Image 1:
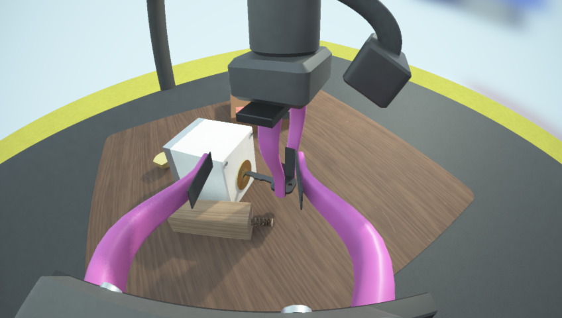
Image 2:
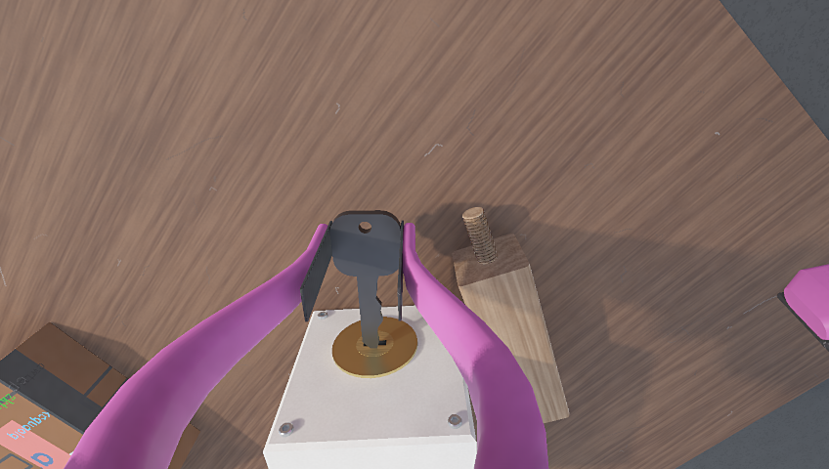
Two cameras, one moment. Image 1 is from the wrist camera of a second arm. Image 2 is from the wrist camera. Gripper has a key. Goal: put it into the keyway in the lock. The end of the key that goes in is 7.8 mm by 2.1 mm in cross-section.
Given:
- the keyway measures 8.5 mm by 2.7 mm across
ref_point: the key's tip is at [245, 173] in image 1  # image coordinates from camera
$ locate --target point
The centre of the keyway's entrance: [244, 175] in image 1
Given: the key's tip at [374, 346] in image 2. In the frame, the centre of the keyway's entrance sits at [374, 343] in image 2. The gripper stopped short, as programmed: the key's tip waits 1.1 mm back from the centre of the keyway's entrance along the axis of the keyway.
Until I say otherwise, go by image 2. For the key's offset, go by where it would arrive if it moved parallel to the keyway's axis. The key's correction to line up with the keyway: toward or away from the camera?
Away
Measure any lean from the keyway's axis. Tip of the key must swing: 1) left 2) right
2
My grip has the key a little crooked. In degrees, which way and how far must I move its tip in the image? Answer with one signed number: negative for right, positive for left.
-3°
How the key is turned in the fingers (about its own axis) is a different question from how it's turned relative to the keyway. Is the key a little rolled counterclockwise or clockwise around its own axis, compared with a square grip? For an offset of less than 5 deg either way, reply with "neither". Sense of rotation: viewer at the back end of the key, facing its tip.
neither
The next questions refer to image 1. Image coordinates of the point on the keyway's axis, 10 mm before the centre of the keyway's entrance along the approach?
[253, 177]
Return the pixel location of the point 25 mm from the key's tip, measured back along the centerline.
[267, 179]
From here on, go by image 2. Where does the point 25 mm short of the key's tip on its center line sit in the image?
[370, 288]
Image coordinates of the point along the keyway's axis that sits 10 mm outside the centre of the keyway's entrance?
[371, 321]
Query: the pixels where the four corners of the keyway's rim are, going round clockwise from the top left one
[363, 341], [386, 340], [386, 345], [363, 346]
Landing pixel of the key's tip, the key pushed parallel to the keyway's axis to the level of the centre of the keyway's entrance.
[374, 348]
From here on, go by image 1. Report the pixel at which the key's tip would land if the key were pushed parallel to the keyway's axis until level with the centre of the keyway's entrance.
[244, 172]
